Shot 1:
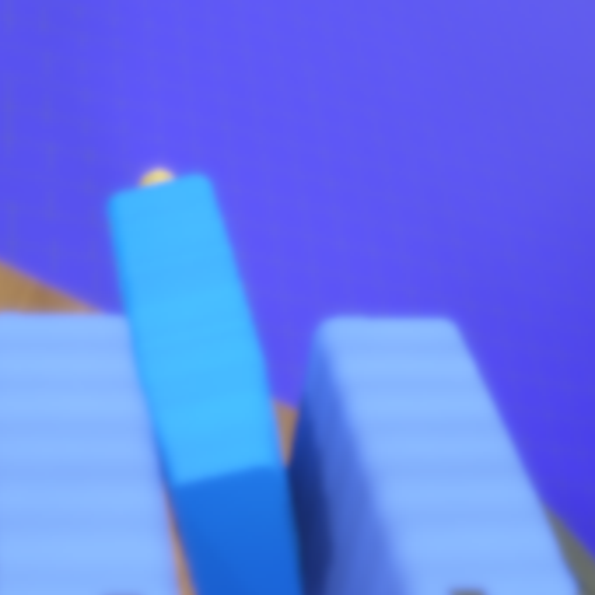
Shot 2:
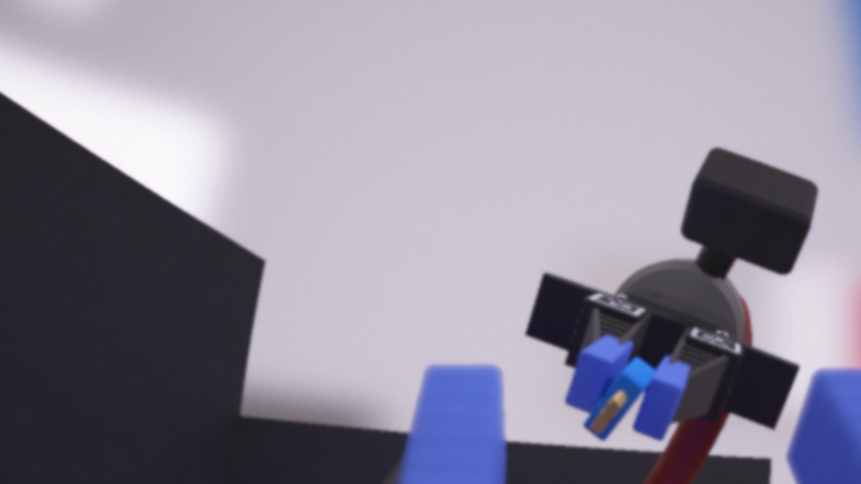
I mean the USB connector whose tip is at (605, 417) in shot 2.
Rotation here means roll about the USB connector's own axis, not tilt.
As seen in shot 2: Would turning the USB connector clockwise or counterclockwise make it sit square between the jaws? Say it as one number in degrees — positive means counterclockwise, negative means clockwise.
+17.1
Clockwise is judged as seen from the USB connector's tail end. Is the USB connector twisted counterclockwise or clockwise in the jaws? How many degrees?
17.1 degrees counterclockwise
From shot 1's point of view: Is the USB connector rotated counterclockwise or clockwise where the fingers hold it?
counterclockwise
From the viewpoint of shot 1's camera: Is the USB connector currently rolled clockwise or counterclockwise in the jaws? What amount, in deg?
17.1 degrees counterclockwise
